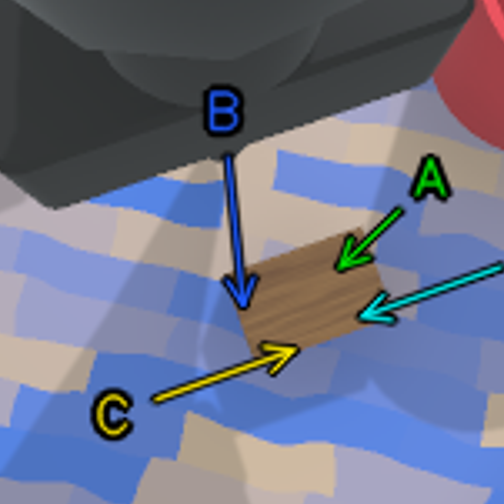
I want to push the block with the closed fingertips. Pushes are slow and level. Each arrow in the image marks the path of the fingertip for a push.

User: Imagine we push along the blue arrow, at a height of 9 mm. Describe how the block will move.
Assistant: It slides, and turns counterclockwise by about 30° (seen from above).
